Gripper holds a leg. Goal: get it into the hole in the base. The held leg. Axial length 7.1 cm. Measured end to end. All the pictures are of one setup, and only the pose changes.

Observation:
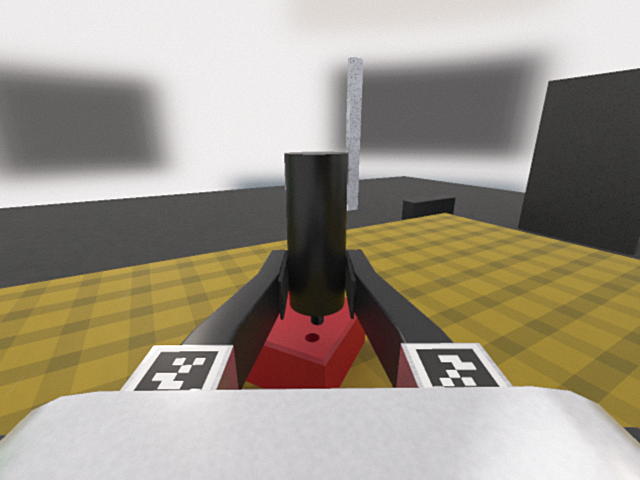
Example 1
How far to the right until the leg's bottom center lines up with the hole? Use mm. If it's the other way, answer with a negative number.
-2.3

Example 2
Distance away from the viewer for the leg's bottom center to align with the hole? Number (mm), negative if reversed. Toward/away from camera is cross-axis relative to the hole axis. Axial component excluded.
2.5
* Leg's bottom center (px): (317, 321)
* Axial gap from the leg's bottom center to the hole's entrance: 9.9 mm

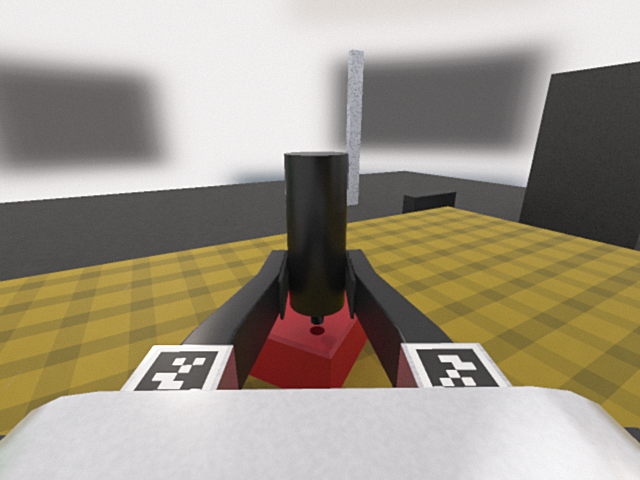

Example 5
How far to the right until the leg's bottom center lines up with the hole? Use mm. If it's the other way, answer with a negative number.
0.0

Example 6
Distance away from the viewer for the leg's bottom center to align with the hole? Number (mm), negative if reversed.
0.0
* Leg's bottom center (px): (317, 321)
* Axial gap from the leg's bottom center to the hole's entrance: 4.7 mm

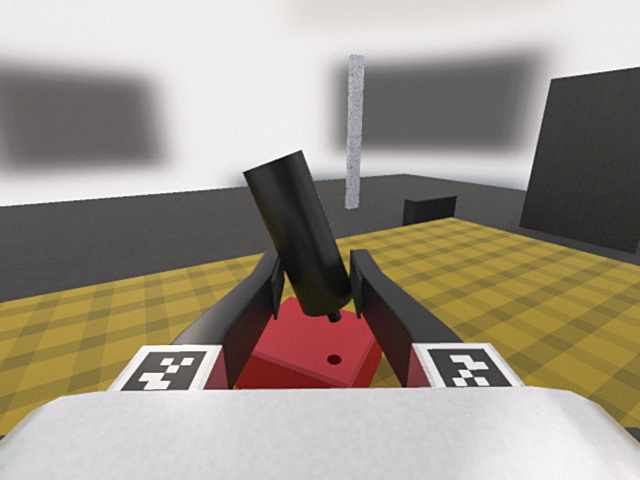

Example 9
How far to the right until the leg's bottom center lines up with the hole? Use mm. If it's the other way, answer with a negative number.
-0.2

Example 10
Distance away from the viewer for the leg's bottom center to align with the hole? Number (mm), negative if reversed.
0.1
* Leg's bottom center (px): (335, 319)
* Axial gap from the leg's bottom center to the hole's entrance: 21.5 mm

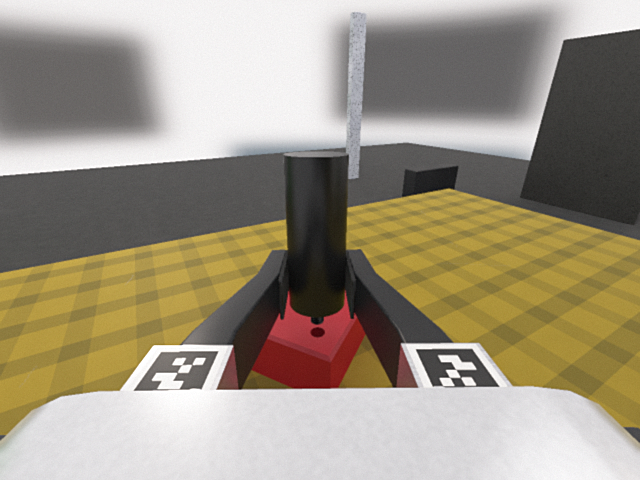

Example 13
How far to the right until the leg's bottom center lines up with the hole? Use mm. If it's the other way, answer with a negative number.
0.2

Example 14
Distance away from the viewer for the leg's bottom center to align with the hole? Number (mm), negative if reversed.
3.1
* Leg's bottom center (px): (317, 321)
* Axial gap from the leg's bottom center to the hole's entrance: 8.9 mm

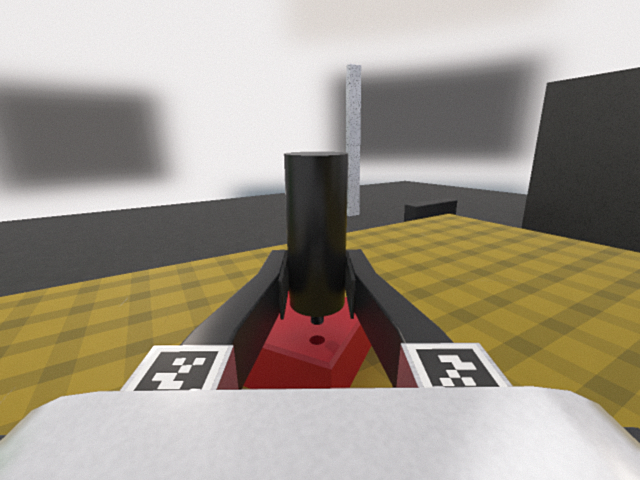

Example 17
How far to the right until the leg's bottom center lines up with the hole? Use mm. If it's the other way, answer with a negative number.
-0.3

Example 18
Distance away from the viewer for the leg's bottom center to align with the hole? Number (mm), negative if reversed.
-4.6
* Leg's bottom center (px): (317, 321)
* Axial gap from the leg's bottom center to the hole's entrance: 6.1 mm

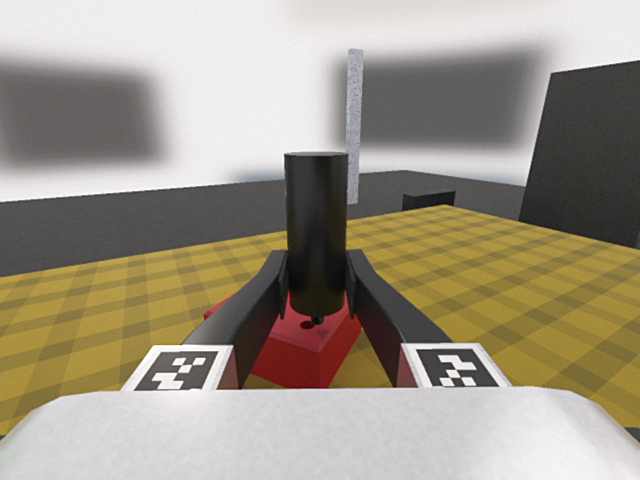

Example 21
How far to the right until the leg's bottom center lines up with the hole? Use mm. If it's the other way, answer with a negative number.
-4.4

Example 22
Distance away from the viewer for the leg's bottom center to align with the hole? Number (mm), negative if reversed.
1.9
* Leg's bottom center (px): (317, 321)
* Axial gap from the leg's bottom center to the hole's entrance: 3.0 mm
